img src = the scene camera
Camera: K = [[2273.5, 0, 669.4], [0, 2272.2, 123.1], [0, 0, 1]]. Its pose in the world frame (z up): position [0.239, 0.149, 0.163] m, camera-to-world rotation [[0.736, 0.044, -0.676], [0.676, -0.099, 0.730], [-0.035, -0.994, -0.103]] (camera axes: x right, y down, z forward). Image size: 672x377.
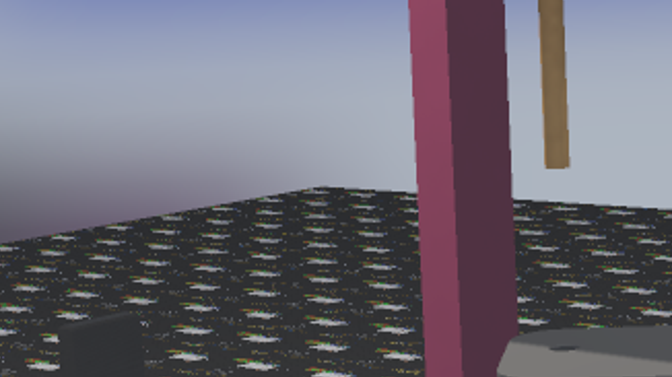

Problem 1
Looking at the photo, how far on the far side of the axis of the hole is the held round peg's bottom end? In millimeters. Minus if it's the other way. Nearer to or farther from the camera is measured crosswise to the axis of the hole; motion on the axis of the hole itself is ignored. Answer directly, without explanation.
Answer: 0
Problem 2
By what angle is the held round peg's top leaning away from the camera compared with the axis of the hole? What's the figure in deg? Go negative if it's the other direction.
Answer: 0
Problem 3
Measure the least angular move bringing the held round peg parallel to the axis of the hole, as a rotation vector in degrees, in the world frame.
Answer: [0, 0, 0]
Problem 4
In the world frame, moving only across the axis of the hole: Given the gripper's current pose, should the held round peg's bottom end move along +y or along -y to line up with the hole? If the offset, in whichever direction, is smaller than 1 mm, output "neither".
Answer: neither
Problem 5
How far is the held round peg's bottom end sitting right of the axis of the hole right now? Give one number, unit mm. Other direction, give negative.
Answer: 0
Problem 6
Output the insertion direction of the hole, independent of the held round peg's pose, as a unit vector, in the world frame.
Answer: [0.00, 0.00, -1.00]
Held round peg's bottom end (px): (557, 167)
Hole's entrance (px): (564, 347)
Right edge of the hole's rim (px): (578, 347)
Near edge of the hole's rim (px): (564, 350)
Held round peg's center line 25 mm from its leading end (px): (551, 19)
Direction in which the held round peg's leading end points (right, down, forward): [0.03, 0.99, 0.10]
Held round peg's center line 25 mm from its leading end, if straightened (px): (551, 19)
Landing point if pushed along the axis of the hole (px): (564, 347)
